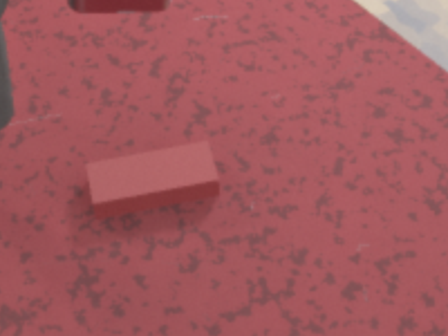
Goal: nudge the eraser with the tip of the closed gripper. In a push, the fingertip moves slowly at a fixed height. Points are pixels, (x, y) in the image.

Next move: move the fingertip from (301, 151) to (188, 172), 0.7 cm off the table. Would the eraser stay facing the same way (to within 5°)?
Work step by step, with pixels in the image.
In the image, it goes mostly left.
The center of mass is at (152, 179).
The push's line passes through the center of mass.
Pushing left, through the center of mass, slides it with almost no turn.
Answer: Yes.
